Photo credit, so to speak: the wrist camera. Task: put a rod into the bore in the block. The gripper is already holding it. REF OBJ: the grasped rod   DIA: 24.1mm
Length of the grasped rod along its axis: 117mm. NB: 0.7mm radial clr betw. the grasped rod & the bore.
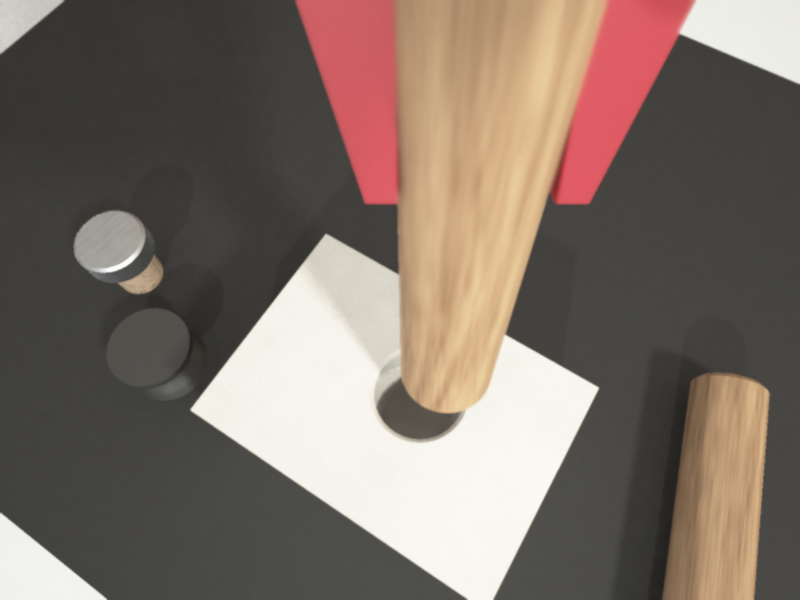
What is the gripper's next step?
Swing the rod's tail end 8.5° down in the image, pivoting on its tip. Move the rod 6.9 mm left and 3.3 mm down in the image. Then slide it straight in.
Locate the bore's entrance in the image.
(419, 392)
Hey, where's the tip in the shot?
(445, 372)
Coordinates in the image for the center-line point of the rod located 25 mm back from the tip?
(451, 327)
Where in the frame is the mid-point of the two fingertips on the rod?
(471, 184)
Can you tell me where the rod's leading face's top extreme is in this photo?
(444, 338)
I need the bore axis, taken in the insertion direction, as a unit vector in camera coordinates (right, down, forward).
[0.00, 0.39, 0.92]
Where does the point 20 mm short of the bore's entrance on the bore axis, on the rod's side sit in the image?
(421, 372)
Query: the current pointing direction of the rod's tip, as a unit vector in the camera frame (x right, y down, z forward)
[0.00, 0.53, 0.85]
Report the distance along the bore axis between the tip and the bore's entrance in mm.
Unclear from nearly end-on: roughly 2 to 20 mm. A side view would settle it.
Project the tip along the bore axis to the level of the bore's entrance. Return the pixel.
(443, 380)
